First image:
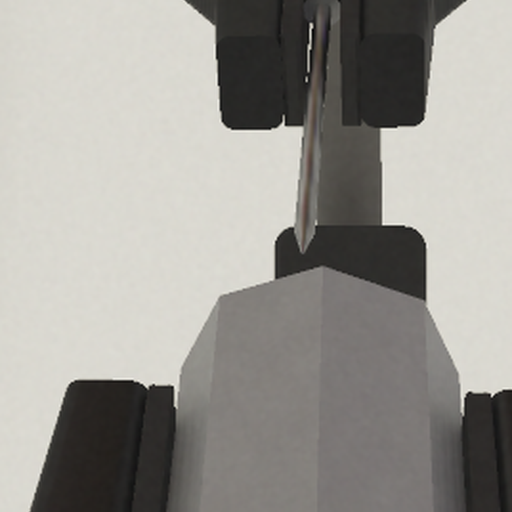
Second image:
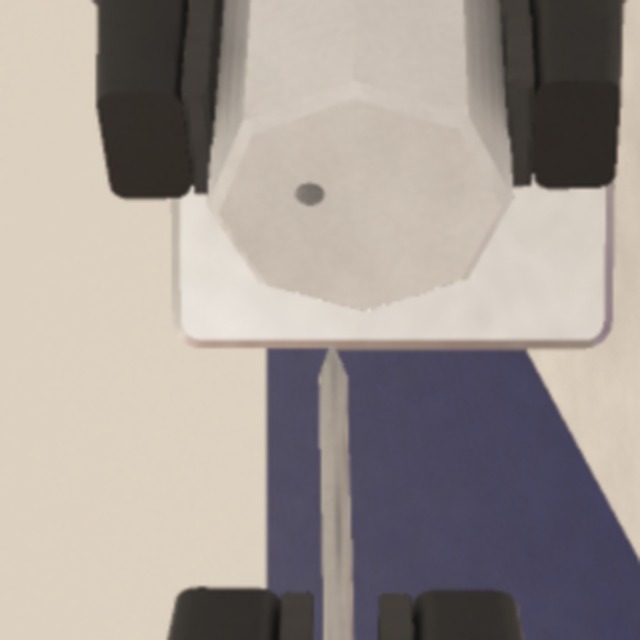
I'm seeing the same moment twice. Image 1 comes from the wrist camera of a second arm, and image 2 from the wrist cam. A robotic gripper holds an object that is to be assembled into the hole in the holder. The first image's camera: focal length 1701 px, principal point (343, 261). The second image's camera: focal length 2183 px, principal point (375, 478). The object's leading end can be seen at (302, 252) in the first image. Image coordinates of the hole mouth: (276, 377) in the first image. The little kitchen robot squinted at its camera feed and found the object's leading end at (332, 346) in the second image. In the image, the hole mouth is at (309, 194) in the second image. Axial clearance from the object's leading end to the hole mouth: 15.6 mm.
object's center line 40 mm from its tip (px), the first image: (322, 10)
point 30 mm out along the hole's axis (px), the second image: (300, 477)
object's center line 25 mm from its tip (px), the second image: (338, 618)
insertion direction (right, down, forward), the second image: [0.00, -0.75, 0.66]
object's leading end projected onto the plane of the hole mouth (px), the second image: (335, 208)
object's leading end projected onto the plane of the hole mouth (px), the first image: (298, 365)
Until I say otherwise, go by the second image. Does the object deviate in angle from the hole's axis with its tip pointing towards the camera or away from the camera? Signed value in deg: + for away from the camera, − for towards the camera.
-3
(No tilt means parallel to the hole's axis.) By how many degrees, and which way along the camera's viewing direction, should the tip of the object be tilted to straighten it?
3° away from the camera
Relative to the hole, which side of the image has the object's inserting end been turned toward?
Left
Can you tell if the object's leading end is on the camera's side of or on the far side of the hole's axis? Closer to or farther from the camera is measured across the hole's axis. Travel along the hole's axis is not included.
far side
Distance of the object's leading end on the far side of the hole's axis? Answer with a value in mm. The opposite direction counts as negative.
1.4
